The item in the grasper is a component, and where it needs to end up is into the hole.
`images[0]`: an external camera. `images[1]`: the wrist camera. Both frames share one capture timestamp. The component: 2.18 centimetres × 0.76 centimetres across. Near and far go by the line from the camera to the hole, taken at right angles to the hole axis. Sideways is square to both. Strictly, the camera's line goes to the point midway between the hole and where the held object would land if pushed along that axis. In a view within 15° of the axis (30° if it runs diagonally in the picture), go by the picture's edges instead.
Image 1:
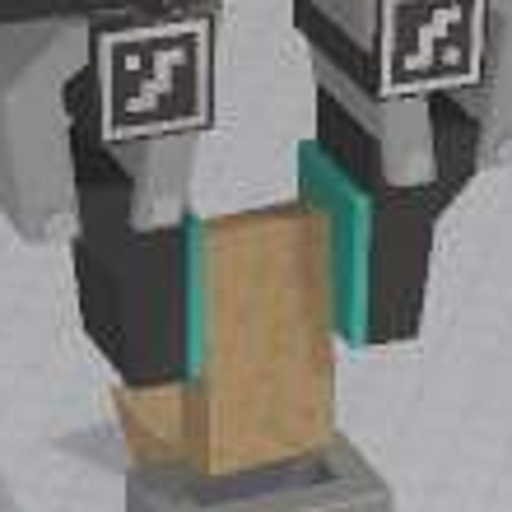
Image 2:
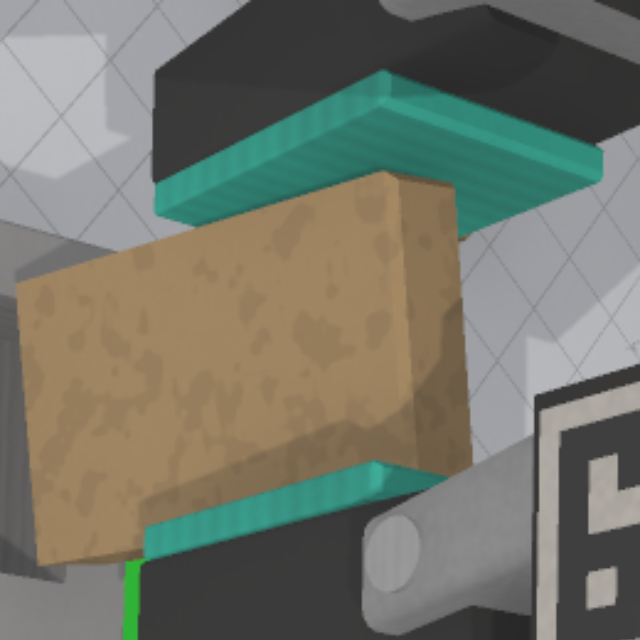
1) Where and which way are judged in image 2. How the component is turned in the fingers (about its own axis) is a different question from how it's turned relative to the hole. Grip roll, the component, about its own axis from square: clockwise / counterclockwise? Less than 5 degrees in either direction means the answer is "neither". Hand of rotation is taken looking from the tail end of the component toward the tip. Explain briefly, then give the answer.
Across its tip, its midline runs from (45, 297) to (65, 558)
Square in the fingers, that would run from (61, 300) to (49, 556)
So it's rolled about 10° counterclockwise
Answer: counterclockwise

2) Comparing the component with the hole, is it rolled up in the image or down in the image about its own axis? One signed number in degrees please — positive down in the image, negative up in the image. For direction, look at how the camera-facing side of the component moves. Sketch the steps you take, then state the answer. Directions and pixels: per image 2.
Across its tip, its midline runs from (45, 297) to (65, 558)
Matched to the hole, that would run from (61, 300) to (49, 556)
So it's rolled about 10° down in the image
Answer: +10

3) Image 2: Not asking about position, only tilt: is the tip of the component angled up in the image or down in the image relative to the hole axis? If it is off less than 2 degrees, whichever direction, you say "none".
up

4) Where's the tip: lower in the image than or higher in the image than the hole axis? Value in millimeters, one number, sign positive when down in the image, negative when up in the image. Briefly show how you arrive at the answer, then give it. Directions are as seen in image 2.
Tip at (55, 428), hole at (27, 438)
Gap along the axis ≈ 3.9 mm
Pushed straight in, it lands at (27, 438)
Its miss has a component of 0.2 px up in the image
Scale that way ≈ 12.58 px/mm
Offset = 0.2 / 12.58 = 0.0 mm
Answer: 0.0

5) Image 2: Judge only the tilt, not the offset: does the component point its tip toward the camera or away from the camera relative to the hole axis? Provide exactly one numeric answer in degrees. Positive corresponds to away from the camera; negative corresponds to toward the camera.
-8

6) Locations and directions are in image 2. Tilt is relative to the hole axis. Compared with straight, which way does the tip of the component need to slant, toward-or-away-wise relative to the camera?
Away from the camera

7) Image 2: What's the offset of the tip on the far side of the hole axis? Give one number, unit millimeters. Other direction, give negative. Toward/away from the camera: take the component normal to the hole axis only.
0.0
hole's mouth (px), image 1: (259, 480)
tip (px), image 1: (259, 457)
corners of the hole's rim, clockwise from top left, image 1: (177, 480), (317, 453), (340, 479), (199, 508)
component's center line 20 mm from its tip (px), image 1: (256, 327)
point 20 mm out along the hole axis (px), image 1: (261, 360)
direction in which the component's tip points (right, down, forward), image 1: [0.01, 0.90, 0.45]
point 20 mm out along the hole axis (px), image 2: (182, 380)
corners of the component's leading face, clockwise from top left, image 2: (16, 294), (73, 300), (93, 557), (37, 558)
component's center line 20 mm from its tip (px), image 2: (248, 383)
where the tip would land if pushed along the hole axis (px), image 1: (259, 480)

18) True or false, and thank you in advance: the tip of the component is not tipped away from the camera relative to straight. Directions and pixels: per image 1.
True
